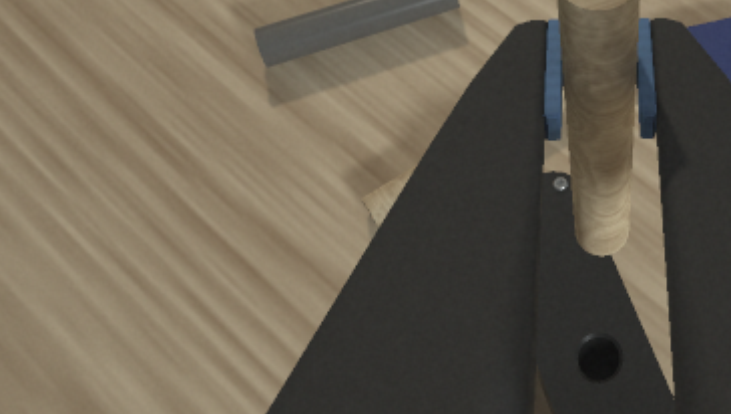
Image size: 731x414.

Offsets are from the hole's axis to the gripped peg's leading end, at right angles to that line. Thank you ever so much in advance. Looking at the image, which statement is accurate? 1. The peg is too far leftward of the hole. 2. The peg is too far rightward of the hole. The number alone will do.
2
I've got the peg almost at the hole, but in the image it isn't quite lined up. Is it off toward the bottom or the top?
top
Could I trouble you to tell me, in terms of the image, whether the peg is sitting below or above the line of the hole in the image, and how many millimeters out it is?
Above, 4 mm
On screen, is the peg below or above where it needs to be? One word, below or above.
above
